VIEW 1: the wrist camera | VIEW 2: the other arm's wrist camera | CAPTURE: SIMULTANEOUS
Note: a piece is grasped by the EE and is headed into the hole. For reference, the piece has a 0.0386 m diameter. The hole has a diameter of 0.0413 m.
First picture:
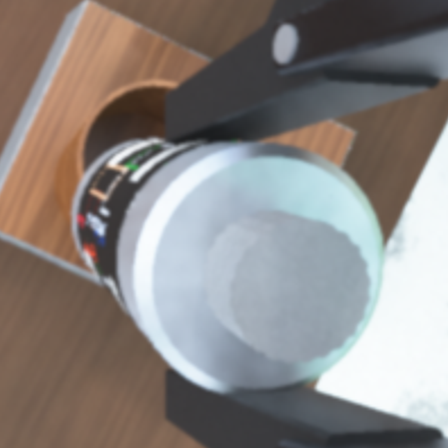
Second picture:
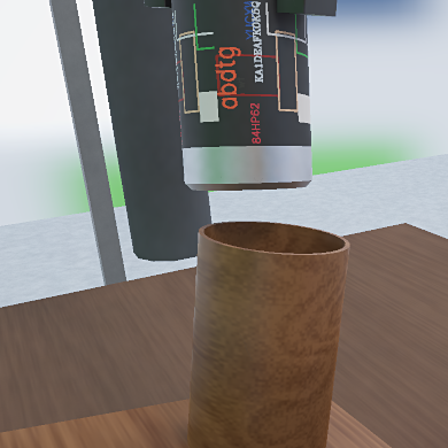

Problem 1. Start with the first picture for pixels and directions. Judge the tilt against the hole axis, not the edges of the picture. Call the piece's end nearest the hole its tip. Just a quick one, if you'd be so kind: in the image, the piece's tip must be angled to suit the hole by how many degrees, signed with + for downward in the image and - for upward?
+9°
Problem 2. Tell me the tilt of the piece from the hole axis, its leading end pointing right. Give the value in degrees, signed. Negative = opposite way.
0
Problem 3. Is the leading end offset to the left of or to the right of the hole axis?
Left
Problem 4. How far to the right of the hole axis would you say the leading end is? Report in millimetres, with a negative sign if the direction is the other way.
-5.8
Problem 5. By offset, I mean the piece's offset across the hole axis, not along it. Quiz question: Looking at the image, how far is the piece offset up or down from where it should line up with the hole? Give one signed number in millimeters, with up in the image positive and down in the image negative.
-15.5 mm
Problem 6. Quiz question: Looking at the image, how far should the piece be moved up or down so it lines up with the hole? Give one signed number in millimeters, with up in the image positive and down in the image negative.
+15.5 mm
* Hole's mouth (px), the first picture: x=157, y=161
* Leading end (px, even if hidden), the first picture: x=146, y=216
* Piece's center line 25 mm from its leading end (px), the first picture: x=171, y=228
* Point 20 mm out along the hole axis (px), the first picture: x=177, y=150
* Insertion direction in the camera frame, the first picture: [-0.10, 0.03, 0.99]
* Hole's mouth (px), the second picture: x=275, y=236
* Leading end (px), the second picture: x=250, y=188
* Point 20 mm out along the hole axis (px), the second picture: x=281, y=168
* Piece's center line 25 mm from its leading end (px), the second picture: x=245, y=104
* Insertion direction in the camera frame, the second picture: [-0.12, 0.96, 0.25]
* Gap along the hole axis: 11.5 mm
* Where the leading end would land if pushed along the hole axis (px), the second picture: x=247, y=224
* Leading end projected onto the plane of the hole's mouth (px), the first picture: x=136, y=218
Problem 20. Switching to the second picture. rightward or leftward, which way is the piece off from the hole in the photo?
leftward
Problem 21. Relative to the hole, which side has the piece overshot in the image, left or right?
Left
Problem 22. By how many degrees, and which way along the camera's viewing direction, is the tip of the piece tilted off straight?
6° toward the camera
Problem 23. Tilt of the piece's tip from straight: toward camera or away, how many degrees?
Toward, 6°
